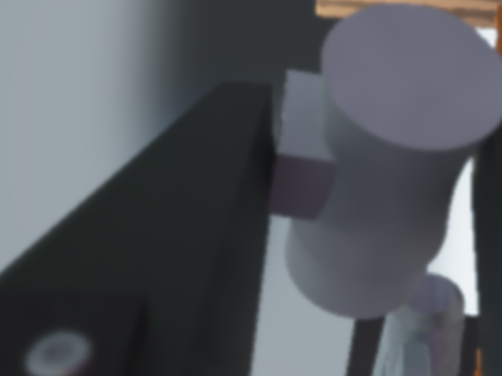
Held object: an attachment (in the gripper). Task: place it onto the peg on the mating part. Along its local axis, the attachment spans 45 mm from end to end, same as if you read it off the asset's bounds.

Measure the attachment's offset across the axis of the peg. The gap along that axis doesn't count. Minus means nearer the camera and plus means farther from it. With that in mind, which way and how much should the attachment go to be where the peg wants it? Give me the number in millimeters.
-1.0 mm
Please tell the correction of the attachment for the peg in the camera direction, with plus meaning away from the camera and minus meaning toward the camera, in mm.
-1.0 mm
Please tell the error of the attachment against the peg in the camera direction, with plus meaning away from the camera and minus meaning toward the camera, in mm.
+1.0 mm
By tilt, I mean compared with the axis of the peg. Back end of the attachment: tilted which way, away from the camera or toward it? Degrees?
Toward the camera, 11°
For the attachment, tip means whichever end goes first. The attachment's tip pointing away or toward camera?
away
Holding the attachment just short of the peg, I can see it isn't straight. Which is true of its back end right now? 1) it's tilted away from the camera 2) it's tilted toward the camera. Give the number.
2
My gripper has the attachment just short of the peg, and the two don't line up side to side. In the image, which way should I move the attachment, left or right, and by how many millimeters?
Right, 12.2 mm
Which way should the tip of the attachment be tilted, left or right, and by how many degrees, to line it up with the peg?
Right, 11 degrees
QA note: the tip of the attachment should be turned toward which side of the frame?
Right
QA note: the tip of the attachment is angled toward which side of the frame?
Left
